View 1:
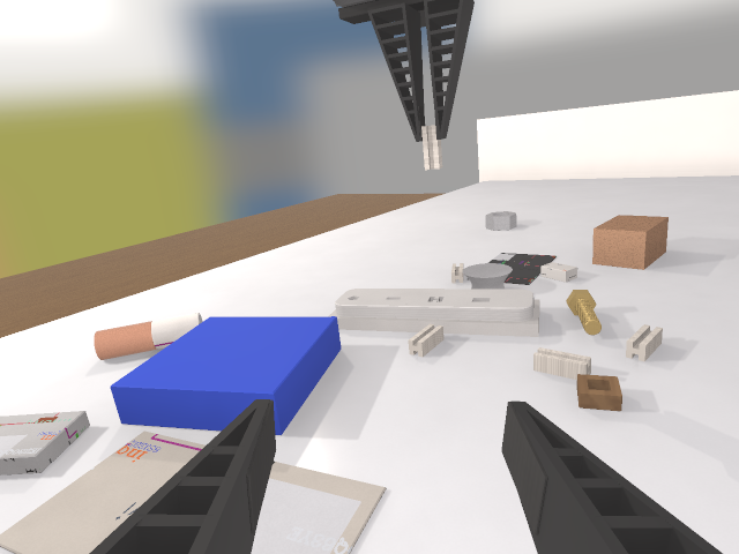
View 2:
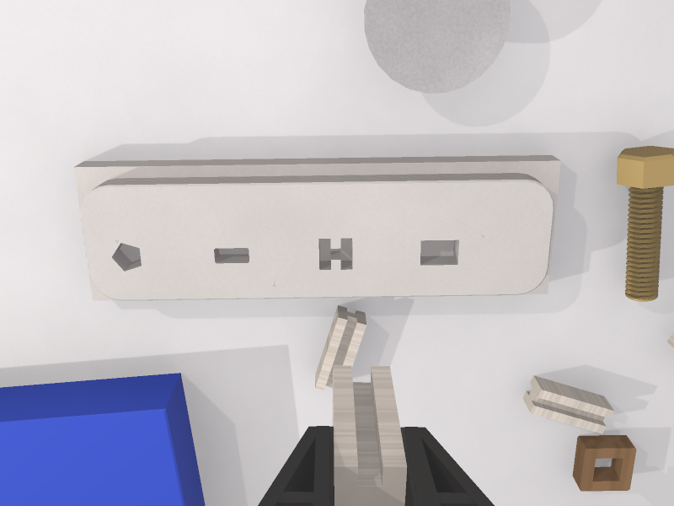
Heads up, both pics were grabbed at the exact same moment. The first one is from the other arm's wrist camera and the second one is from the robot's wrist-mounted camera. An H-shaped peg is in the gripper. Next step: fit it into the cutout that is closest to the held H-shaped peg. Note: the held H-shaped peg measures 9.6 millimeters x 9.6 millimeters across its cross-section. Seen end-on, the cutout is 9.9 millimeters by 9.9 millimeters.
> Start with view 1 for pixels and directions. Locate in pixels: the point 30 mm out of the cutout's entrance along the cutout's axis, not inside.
[432, 257]
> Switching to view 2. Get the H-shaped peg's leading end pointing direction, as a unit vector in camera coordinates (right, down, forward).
[-0.01, -0.33, 0.94]
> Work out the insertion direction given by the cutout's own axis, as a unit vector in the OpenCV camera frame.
[-0.01, -0.33, 0.94]
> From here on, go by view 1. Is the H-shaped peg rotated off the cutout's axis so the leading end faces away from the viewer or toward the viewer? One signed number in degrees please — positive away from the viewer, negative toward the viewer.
0
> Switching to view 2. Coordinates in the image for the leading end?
[360, 390]
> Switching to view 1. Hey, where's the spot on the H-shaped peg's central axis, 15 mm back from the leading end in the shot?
[432, 144]
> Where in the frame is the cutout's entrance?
[435, 299]
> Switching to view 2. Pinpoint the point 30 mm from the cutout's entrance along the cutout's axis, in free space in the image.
[336, 293]
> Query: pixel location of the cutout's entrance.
[335, 254]
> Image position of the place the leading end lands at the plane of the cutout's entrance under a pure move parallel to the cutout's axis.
[347, 233]
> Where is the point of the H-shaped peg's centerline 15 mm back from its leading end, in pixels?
[365, 443]
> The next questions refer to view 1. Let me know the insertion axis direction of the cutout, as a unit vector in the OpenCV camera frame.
[0.11, 0.95, 0.29]
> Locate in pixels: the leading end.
[433, 168]
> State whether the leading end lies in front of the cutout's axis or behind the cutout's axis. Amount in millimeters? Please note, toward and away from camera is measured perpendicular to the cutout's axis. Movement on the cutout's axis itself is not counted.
5.6 mm behind
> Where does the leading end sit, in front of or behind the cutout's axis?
Behind
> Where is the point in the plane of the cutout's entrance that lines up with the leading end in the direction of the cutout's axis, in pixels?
[442, 295]
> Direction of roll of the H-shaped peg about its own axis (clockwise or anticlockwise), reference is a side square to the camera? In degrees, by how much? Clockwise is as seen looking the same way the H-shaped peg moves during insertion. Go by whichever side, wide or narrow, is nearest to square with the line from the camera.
Can't tell exactly from this view: probably between 41 degrees clockwise and 4 degrees clockwise. I'd look again from closer, or from another side.
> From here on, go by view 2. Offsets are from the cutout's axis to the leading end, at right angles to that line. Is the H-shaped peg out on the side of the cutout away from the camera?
No
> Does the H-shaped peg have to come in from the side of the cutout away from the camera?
No
